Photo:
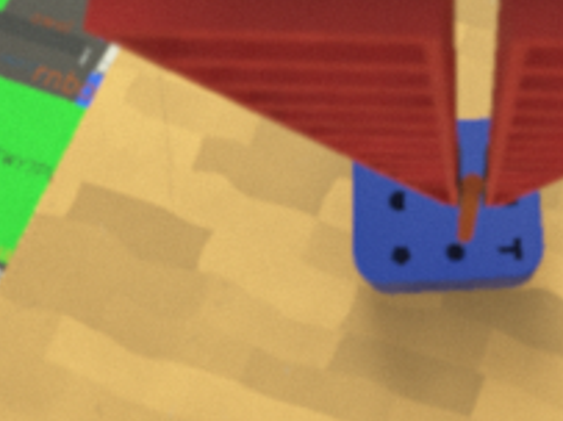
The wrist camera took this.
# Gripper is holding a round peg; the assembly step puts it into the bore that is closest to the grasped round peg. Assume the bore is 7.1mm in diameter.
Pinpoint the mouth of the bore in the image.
(455, 252)

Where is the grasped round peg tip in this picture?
(464, 234)

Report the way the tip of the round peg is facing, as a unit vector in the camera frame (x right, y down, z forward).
[-0.02, 0.24, 0.97]

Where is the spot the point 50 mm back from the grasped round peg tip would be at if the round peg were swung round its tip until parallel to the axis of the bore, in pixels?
(464, 195)

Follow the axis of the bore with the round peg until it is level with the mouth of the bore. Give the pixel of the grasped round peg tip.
(465, 253)

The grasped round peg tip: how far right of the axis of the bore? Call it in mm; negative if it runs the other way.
3.5

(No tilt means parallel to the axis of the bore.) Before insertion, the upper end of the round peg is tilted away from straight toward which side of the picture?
Right

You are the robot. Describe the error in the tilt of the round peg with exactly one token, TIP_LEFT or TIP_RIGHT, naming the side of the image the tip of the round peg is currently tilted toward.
TIP_LEFT

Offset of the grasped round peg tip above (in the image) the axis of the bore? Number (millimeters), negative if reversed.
-0.2
